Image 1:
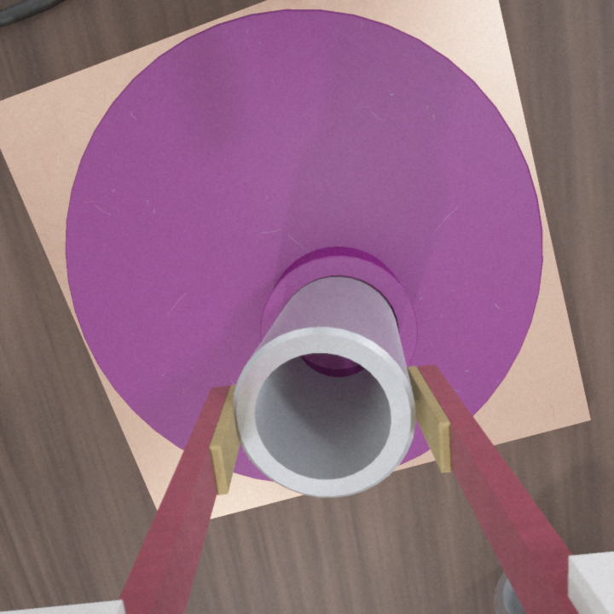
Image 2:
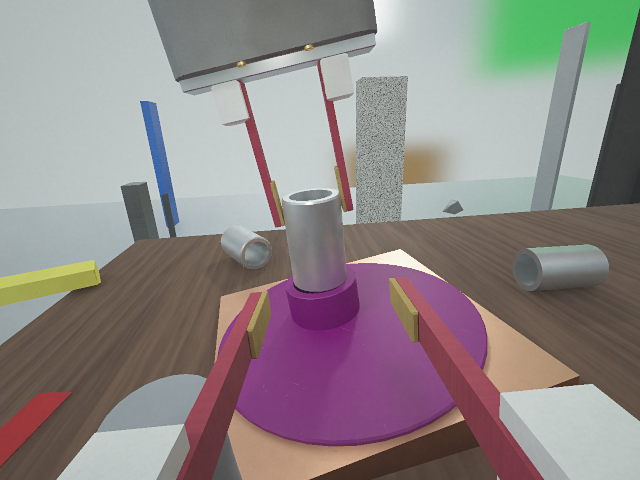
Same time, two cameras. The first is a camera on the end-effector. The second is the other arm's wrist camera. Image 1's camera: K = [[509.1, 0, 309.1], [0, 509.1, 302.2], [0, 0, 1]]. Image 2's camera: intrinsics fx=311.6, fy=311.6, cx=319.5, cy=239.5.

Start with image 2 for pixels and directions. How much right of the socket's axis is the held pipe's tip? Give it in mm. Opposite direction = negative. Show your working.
Tip at (320, 277), socket at (320, 279)
Gap along the axis ≈ 1.2 mm
Pushed straight in, it lands at (320, 279)
Its miss has a component of 0.5 px right
Scale that way ≈ 1.51 px/mm
Offset = 0.5 / 1.51 = 0.3 mm
Answer: 0.3
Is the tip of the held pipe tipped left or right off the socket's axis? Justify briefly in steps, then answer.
Tip at (320, 277)
50 mm back along its center line: (311, 204)
If it were straight, that would be at (306, 204)
The difference has a component of 4.8 px right
At about 1.66 px/mm, that's 4.8 / 1.66 = 2.9 mm
Its back end leans asin(2.9 / 50) = 3° that way, so its tip points left
Answer: left
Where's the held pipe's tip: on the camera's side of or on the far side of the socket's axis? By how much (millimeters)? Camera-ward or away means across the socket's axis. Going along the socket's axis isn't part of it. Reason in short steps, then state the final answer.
Image 2: tip at (320, 277), socket at (320, 279)
Image 1: tip at (337, 335), socket at (338, 334)
Let g be the gap along the axis, d the offset away from image 2's camera, and s the offset to the right in image 2
s ≈ 0.3 mm
In image 2 it looks 1.0 mm out along the axis: 0.88 g + 0.47 d = 1.0
In image 1 it looks 0.3 mm out along the axis: 0.29 g + 0.95 d + 0.1 s = 0.3
Solving: g = 1.2 mm, d = -0.1 mm
Answer: 0.1 mm to the camera's side
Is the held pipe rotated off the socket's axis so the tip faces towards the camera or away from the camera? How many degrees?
1° away
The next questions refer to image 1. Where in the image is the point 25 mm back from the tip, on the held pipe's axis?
(332, 364)
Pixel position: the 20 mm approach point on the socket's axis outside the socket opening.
(338, 356)
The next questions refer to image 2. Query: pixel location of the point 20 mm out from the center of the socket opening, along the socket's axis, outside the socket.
(315, 251)
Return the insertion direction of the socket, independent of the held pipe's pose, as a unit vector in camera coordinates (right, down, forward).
[0.16, 0.92, 0.36]
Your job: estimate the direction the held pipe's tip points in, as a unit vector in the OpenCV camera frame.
[0.10, 0.92, 0.37]
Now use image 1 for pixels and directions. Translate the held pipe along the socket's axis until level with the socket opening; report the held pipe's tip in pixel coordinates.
(337, 334)
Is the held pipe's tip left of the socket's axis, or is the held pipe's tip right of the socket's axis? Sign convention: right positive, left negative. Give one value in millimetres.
-0.3
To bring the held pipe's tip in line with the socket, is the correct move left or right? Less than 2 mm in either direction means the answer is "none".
none
